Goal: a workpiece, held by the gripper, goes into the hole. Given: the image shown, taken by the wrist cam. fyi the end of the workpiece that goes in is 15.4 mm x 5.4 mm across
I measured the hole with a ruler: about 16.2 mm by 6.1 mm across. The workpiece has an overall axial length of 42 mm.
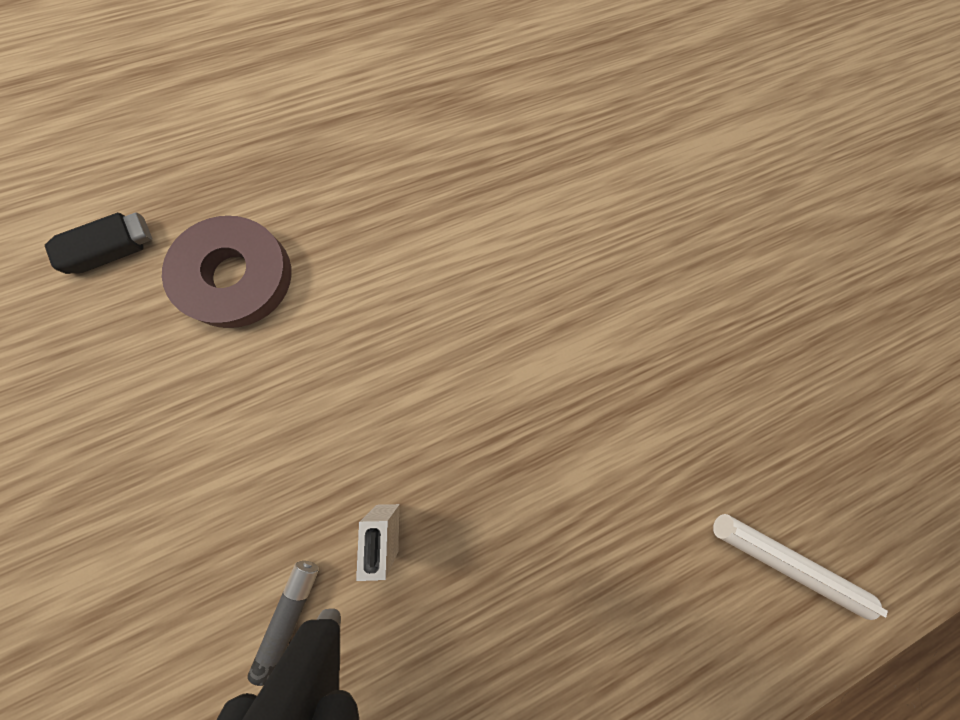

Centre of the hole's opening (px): (372, 550)
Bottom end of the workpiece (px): (330, 639)
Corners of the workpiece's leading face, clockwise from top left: (319, 608), (341, 607), (340, 670), (318, 671)
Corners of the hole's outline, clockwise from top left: (365, 528), (381, 527), (379, 573), (362, 574)
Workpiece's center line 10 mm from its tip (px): (313, 673)
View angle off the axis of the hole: 21°
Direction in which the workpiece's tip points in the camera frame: [-0.07, 0.04, 1.00]
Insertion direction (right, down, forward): [-0.07, 0.19, 0.98]
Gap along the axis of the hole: 45.3 mm
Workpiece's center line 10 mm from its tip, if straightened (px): (314, 666)
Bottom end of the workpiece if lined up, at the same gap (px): (330, 612)
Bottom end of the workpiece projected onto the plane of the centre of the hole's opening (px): (372, 567)
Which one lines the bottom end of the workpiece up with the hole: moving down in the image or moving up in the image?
Up
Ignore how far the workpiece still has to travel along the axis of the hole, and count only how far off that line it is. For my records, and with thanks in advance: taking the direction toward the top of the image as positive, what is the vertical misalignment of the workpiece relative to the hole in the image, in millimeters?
-6.0 mm
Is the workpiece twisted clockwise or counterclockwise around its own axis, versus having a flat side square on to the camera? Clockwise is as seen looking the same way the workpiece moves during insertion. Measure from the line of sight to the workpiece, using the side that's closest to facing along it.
Counterclockwise
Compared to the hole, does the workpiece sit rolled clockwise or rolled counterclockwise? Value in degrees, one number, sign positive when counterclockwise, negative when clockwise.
0
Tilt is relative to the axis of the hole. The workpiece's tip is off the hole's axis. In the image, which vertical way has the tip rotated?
Up
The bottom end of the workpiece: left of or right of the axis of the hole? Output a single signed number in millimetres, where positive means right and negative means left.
0.5
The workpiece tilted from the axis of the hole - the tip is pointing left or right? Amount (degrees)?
0°
